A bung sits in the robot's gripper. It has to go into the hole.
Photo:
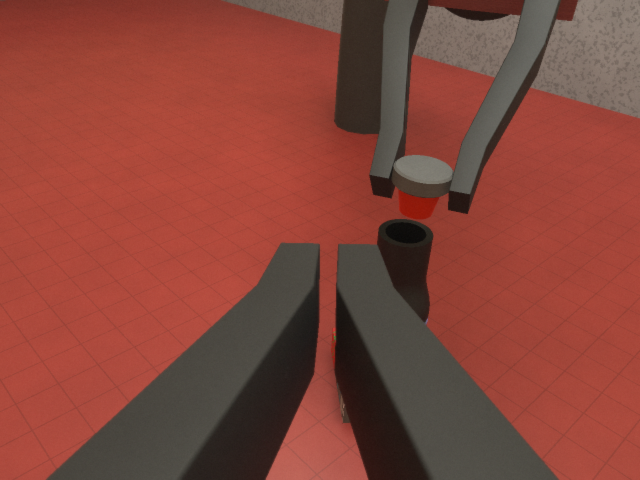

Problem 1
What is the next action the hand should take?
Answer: Swing the bung's back end 2.5 deg left, pivoting on its leading end. Shift the bung 3.2 mm left and 1.4 mm farther from the camera. Then push it straight in.
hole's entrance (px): (405, 232)
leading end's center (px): (415, 210)
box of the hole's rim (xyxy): [385, 222, 426, 243]
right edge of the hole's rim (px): (426, 235)
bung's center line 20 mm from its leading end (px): (422, 174)
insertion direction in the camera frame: [-0.04, 0.85, 0.53]
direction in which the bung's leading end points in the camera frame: [-0.08, 0.83, 0.55]
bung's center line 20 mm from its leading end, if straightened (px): (421, 173)
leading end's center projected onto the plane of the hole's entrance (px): (411, 234)
